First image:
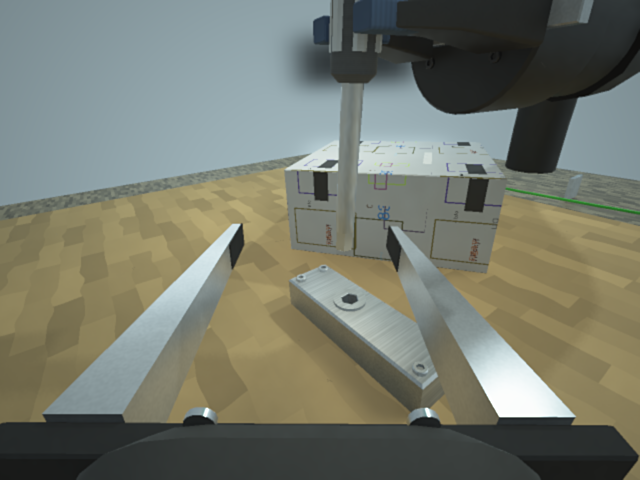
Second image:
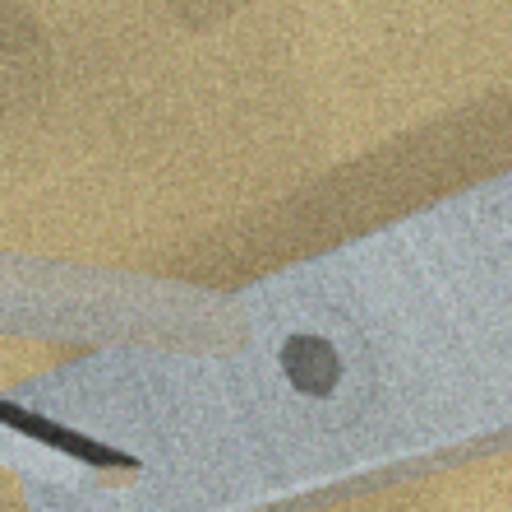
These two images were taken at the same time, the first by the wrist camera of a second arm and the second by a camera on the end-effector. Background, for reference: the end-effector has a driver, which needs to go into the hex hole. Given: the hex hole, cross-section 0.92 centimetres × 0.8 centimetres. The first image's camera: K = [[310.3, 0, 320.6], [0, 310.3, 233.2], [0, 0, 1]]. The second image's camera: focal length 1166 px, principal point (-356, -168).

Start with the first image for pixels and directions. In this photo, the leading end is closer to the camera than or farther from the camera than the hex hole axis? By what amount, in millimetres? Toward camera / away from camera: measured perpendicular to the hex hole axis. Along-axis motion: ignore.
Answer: 2 mm farther
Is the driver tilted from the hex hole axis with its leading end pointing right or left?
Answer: left
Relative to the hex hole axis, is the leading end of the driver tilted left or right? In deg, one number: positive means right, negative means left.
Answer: -3.3
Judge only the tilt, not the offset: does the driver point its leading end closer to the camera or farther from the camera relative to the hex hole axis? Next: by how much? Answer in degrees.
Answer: 2.0 degrees farther
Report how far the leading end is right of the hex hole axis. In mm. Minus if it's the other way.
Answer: -3
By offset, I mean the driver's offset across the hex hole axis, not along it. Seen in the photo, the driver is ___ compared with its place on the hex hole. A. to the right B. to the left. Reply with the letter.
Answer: B
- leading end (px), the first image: (343, 247)
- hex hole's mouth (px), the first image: (349, 298)
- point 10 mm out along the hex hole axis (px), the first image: (349, 282)
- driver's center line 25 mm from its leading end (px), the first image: (346, 200)
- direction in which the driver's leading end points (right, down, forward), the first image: [-0.02, 0.89, 0.46]
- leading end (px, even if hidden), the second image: (224, 323)
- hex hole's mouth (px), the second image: (308, 363)
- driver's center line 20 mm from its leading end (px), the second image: (130, 310)
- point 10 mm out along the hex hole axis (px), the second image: (274, 355)
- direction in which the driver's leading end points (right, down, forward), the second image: [0.82, 0.29, 0.50]
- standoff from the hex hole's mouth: 29 mm
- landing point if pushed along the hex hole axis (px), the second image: (329, 348)
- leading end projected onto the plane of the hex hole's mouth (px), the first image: (343, 295)
